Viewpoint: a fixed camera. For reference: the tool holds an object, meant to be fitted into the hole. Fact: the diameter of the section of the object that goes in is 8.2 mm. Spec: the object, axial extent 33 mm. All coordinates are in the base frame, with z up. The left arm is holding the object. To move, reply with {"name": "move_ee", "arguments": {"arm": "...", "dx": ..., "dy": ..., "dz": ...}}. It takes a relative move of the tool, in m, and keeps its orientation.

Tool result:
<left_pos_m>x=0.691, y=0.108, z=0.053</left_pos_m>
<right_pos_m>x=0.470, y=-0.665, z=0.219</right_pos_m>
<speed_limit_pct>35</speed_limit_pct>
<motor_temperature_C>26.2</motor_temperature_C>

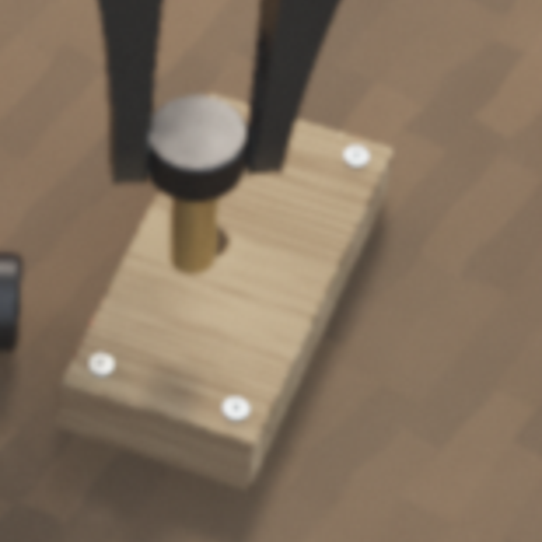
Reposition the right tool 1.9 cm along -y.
{"name": "move_ee", "arguments": {"arm": "right", "dx": 0.000, "dy": -0.019, "dz": 0.000}}

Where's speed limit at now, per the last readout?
35%
